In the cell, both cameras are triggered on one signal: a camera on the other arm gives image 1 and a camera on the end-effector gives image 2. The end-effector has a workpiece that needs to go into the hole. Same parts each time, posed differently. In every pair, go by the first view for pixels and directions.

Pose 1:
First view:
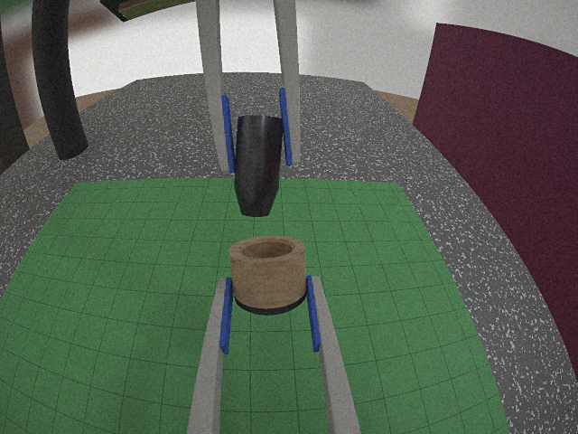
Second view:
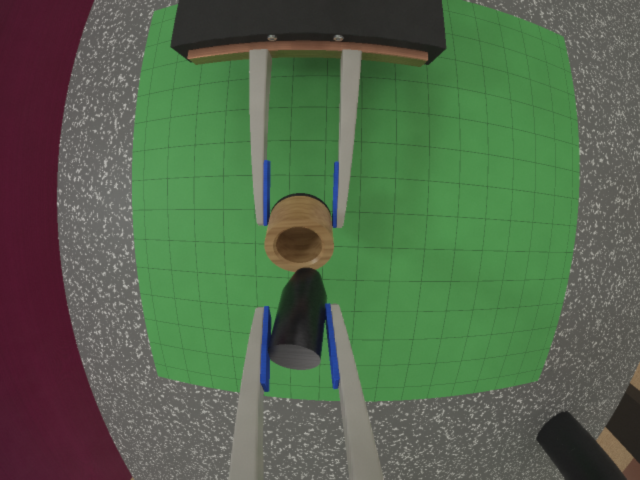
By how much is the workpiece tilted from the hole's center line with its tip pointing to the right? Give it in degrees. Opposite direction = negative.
-6

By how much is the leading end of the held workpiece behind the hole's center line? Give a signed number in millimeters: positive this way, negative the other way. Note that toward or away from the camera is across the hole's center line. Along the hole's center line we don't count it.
6.6

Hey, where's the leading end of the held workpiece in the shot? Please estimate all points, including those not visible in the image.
(255, 213)

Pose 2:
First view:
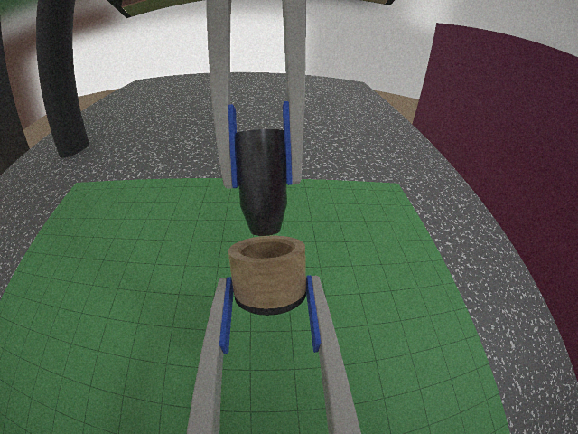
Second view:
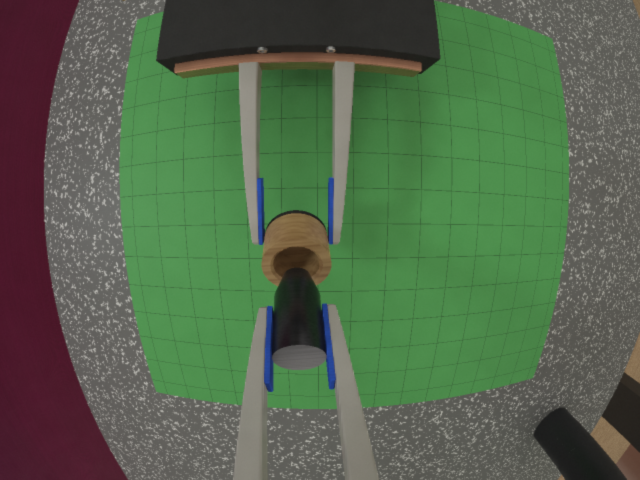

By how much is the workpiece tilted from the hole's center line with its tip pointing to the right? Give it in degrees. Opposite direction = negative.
0

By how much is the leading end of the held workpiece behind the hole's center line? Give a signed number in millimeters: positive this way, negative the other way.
0.0

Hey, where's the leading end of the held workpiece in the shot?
(265, 231)

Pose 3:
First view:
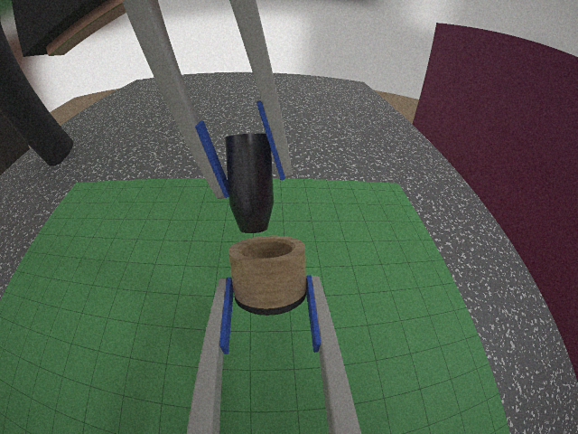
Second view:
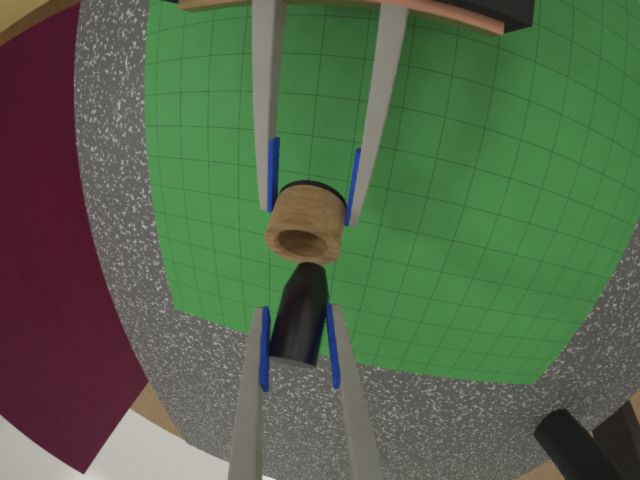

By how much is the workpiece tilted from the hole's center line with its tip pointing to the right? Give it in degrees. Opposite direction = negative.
0

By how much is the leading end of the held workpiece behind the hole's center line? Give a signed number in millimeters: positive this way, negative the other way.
7.2

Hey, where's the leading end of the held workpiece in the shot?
(253, 229)
